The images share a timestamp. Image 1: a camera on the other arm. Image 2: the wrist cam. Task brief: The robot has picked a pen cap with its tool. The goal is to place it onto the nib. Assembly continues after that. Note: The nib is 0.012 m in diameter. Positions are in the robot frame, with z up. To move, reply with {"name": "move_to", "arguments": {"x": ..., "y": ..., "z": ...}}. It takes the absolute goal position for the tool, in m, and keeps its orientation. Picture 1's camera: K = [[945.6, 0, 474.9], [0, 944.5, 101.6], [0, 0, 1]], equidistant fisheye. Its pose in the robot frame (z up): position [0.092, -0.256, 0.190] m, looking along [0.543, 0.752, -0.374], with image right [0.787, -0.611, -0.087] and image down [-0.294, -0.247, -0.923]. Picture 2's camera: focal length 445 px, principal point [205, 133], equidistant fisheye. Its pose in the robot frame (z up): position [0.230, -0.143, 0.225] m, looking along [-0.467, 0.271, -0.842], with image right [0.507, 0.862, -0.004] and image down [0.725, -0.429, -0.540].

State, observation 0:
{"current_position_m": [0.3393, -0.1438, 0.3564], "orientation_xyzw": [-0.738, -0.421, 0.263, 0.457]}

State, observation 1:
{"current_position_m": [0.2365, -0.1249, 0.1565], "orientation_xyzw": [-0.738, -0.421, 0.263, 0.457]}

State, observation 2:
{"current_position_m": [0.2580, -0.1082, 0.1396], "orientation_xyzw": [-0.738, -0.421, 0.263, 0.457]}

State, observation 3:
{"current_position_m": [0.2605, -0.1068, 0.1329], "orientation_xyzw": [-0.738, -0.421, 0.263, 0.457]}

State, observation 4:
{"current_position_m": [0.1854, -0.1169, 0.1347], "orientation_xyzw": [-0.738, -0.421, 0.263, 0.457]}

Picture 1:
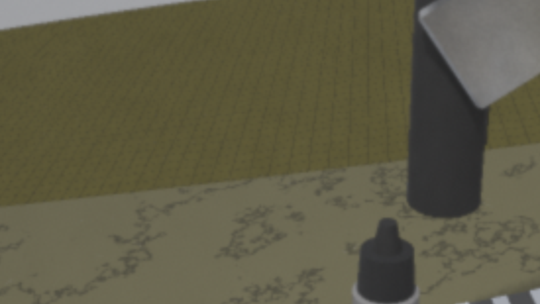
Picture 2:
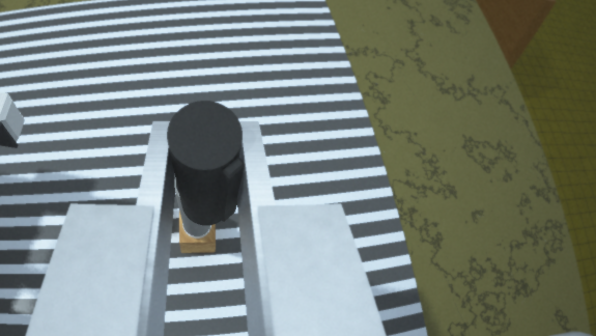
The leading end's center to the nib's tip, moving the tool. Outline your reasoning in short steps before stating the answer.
Now at [0.1854, -0.1169, 0.1347]
Move by [-0.0121, 0.0020, -0.0005]
x: 0.1854 - 0.0121 = 0.1733
y: -0.1169 + 0.0020 = -0.1149
z: 0.1347 - 0.0005 = 0.1342
=> {"name": "move_to", "arguments": {"x": 0.1733, "y": -0.1149, "z": 0.1342}}
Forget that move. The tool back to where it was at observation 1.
{"name": "move_to", "arguments": {"x": 0.2365, "y": -0.1249, "z": 0.1565}}
